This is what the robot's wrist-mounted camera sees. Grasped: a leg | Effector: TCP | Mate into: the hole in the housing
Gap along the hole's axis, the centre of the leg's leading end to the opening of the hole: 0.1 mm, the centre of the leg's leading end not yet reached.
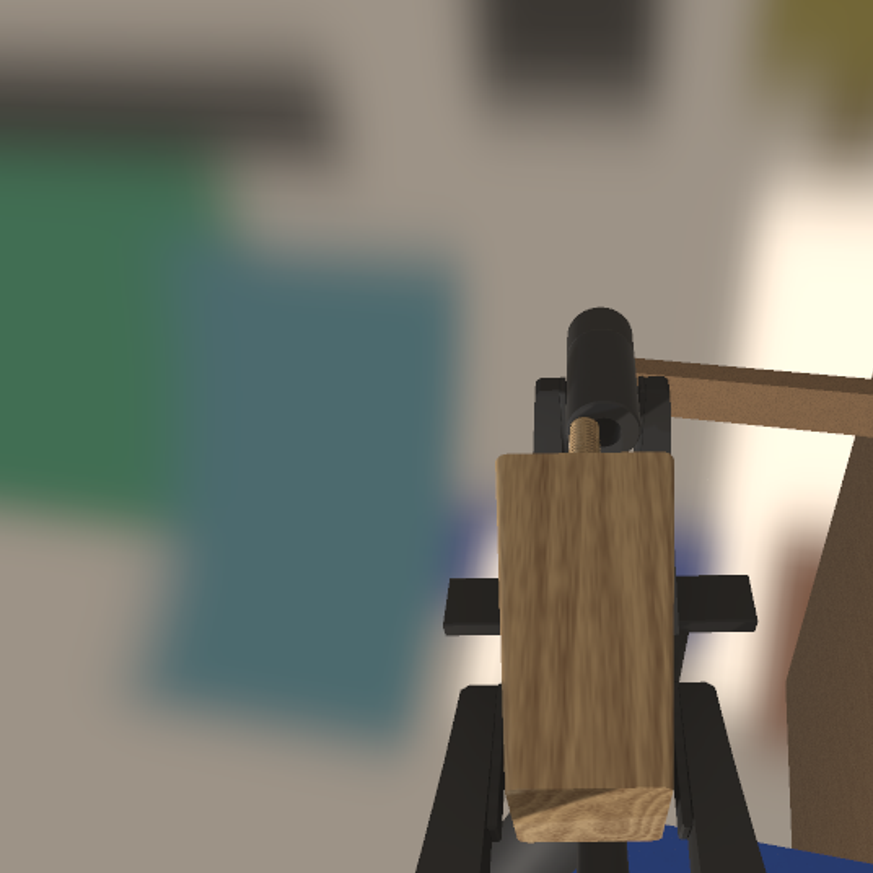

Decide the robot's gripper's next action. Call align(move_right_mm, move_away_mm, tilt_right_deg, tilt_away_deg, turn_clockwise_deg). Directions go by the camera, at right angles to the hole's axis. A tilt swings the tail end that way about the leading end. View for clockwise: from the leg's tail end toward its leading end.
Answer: align(3.8, 1.4, 0, 0, 0)
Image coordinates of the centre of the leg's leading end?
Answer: (584, 428)
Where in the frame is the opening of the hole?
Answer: (603, 432)
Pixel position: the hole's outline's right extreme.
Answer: (621, 432)
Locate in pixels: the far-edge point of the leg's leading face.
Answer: (584, 439)
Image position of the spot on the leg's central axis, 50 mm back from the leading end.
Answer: (587, 640)
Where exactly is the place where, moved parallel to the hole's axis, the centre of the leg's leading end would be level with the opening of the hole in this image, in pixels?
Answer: (584, 427)
